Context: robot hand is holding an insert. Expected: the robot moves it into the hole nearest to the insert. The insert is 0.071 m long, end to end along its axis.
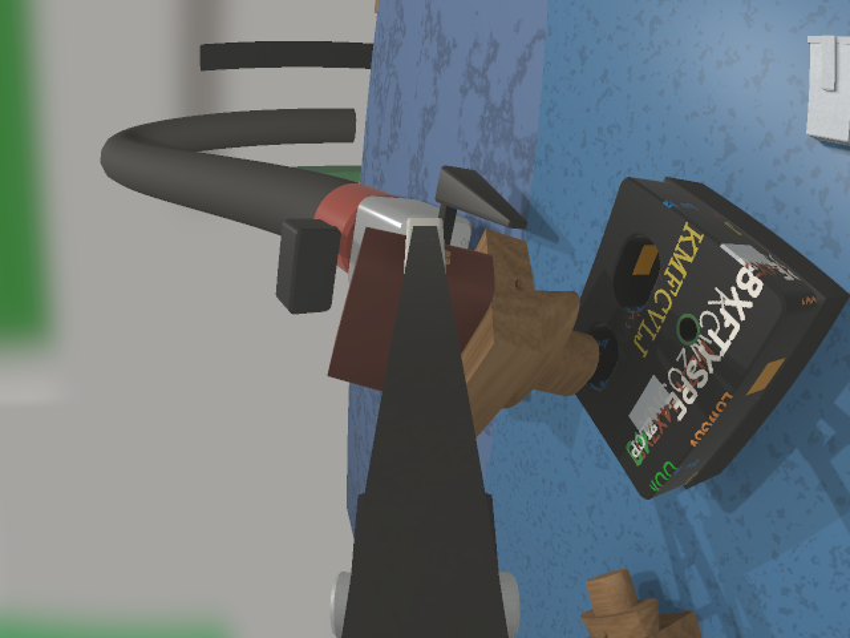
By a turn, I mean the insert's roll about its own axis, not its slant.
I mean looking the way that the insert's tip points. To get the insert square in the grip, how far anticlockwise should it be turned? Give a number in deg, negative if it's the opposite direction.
+6
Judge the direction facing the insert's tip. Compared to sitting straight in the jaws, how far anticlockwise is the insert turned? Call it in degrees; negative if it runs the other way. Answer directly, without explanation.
+6
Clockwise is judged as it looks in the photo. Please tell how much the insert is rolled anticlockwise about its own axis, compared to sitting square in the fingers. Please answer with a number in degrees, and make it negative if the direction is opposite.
-6
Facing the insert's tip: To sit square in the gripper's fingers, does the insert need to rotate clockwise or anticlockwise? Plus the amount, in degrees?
6 deg clockwise
